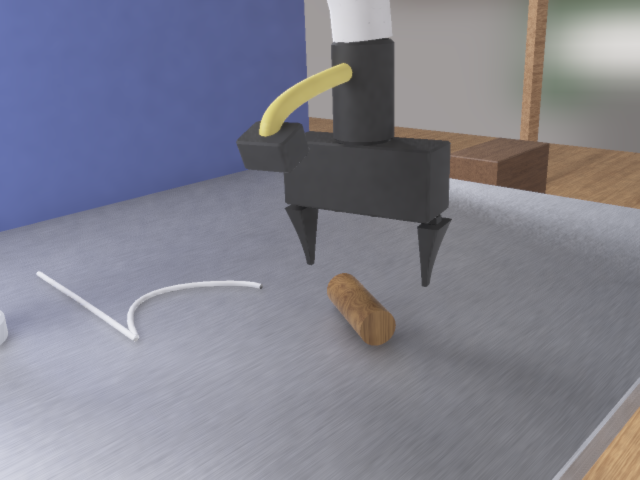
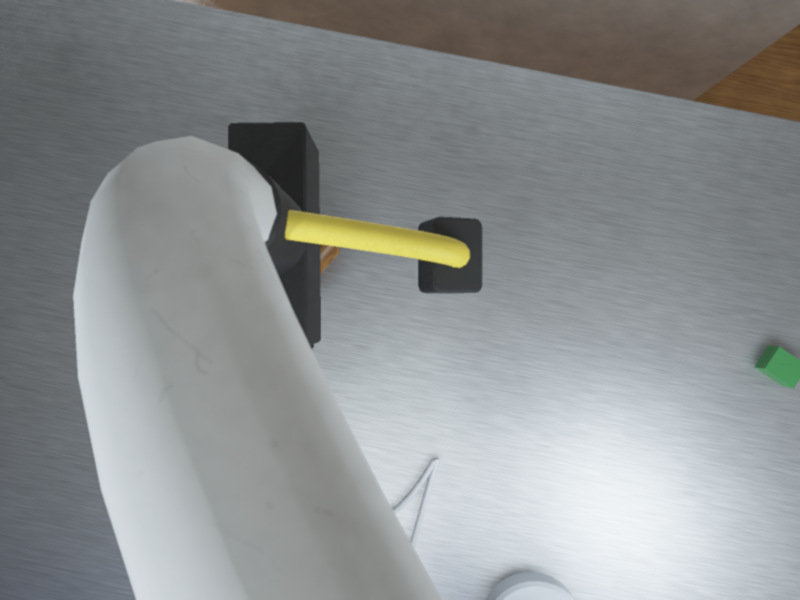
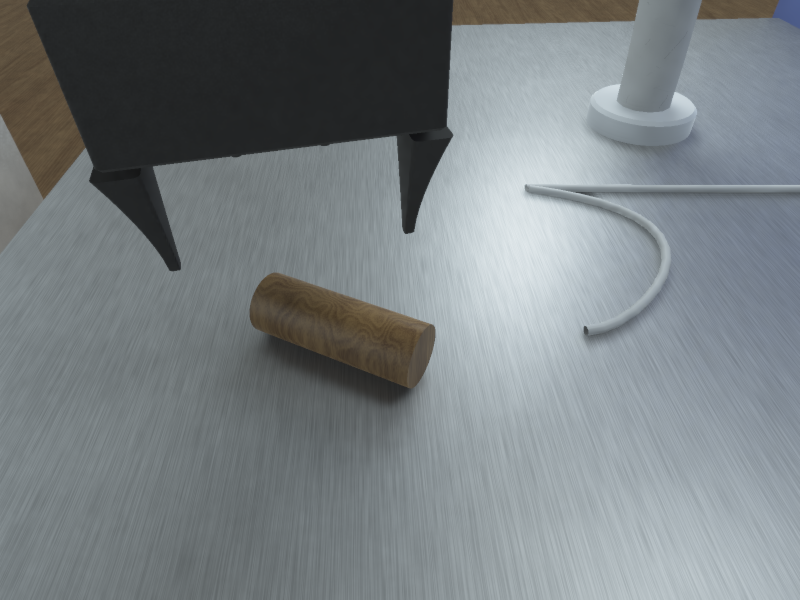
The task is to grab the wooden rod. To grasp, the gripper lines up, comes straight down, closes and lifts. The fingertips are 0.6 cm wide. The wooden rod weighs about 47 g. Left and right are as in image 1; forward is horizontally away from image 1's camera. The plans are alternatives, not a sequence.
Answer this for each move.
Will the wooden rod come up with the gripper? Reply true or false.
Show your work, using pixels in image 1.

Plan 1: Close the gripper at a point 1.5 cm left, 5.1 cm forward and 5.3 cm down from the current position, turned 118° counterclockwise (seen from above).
Open fingertips: [346, 330] and [347, 283]
Their height above the table: 0.6 cm
Way in: a finger hits the wooden rod at [350, 316].
Answer: false

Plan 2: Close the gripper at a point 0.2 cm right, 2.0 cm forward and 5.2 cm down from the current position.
Open fingertips: [317, 306] and [420, 329]
Their height above the table: 0.7 cm
Way in: clear.
The fingers overlap it by 2.6 cm from their tips.
They meet a corner or a slope.
That's too steep for friction to hold.
Answer: false
